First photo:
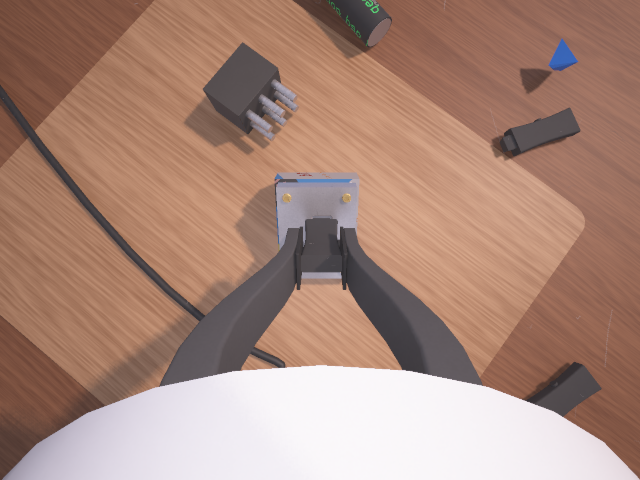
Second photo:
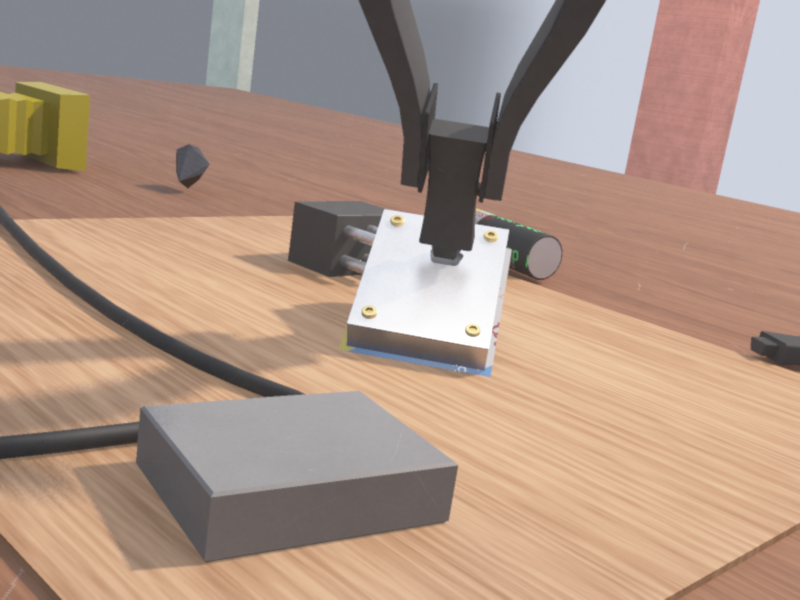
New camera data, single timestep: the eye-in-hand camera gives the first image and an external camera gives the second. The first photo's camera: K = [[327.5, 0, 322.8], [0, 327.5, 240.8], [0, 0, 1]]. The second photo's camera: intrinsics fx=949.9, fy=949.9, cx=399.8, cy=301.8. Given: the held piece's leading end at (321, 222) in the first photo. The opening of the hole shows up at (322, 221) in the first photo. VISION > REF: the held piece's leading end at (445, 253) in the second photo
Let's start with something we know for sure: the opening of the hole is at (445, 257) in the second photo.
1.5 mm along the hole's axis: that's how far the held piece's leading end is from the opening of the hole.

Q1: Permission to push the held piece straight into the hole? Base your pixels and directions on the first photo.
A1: Yes. It's lined up and straight, so guide it straight in.
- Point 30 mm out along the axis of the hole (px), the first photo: (322, 244)
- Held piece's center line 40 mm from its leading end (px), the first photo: (321, 256)
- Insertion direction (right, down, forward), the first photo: [0.00, -0.41, 0.91]
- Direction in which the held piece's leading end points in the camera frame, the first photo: [-0.01, -0.41, 0.91]
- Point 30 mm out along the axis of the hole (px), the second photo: (454, 182)
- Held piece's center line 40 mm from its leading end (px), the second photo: (457, 150)
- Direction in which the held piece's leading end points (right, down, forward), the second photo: [-0.05, 0.71, 0.70]
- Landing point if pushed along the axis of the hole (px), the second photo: (444, 257)
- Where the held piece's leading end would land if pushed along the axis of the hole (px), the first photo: (321, 221)
